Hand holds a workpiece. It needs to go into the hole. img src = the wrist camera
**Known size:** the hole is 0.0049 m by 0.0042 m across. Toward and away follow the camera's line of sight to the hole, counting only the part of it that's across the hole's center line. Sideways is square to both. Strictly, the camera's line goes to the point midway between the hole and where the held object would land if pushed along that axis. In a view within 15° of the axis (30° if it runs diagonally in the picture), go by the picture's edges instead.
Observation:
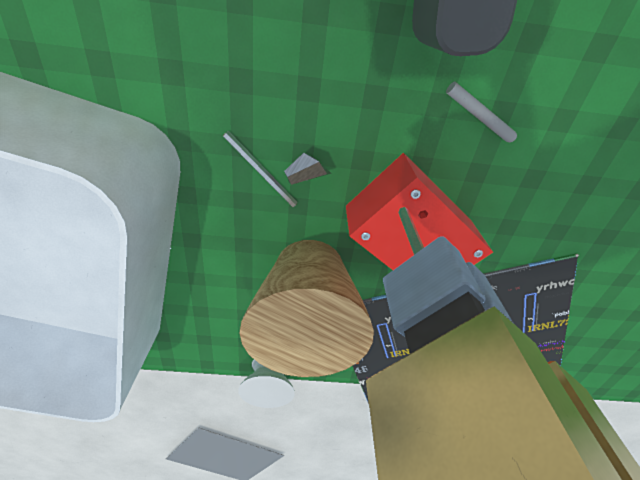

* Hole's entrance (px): [423, 214]
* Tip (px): [403, 210]
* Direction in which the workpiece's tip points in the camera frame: [0.00, -0.57, 0.82]
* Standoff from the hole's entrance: 15.8 mm
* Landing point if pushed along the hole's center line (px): [395, 193]
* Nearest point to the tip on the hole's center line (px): [432, 233]

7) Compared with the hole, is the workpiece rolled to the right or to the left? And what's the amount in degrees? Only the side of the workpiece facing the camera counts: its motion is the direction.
Can't tell exactly from this view: probably between 22 degrees left and 10 degrees right. A closer look or another angle would help.

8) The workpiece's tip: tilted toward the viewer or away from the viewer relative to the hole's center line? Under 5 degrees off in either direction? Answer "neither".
neither

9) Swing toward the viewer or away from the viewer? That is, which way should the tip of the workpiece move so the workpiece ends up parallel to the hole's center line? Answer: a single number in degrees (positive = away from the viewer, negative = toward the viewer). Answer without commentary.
0

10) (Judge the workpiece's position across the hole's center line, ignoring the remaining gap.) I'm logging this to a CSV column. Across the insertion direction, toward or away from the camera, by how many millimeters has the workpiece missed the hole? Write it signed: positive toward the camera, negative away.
16.6

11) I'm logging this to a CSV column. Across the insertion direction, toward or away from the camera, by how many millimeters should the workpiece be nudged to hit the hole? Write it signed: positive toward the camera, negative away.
-16.6

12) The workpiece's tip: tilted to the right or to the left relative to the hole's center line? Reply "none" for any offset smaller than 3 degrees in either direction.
none
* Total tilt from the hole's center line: 0 degrees
